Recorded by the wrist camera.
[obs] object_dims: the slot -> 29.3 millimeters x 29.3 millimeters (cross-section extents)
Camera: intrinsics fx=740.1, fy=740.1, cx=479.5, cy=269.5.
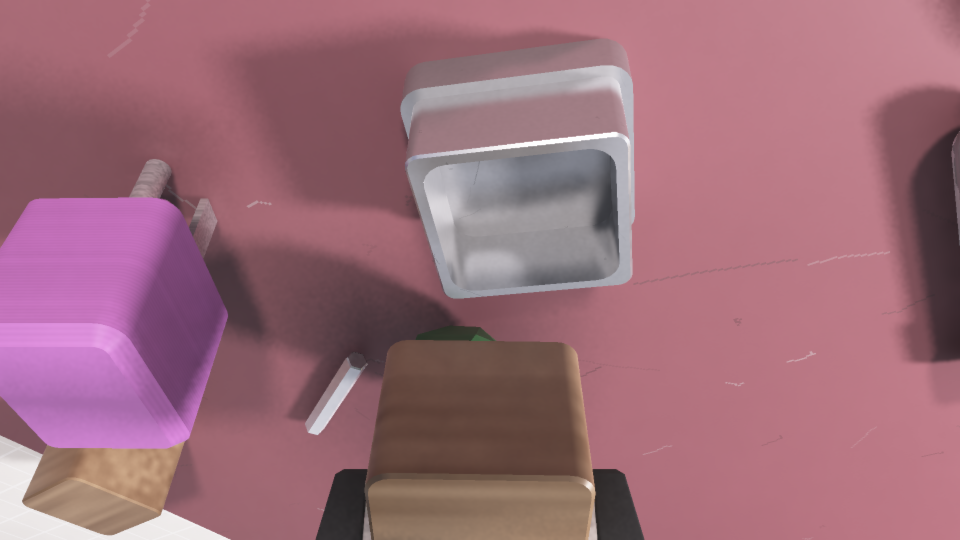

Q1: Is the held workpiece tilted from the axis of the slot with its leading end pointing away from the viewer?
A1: yes

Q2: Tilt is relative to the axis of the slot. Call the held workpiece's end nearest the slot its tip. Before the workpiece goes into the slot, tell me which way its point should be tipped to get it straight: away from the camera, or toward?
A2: Toward

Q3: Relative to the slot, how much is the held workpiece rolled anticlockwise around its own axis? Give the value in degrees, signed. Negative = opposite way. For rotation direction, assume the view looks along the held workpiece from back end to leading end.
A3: -9

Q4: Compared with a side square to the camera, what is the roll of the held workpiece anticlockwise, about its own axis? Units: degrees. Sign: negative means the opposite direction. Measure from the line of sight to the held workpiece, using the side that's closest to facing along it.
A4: 0

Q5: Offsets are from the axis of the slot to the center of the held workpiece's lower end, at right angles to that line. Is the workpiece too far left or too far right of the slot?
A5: left

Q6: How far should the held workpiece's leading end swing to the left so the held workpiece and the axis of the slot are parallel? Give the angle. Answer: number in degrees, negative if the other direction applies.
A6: -1

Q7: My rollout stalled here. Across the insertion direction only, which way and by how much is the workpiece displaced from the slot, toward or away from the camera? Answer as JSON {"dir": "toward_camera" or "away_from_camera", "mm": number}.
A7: {"dir": "away_from_camera", "mm": 15}

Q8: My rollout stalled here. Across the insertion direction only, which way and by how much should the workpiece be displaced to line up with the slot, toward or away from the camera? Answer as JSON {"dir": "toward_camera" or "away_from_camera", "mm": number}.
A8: {"dir": "toward_camera", "mm": 15}
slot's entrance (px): (526, 227)
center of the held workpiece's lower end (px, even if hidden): (481, 405)
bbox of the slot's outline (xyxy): [418, 146, 620, 292]
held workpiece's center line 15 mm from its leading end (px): (480, 486)
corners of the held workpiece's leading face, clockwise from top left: (389, 339), (575, 342), (562, 463), (400, 460)
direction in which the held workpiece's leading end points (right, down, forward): [0.02, -0.60, 0.80]
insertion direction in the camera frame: [0.02, -0.74, 0.67]
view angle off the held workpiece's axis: 47°
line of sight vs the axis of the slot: 45°
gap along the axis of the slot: 25 mm
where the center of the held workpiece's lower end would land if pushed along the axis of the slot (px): (484, 285)
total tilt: 12°
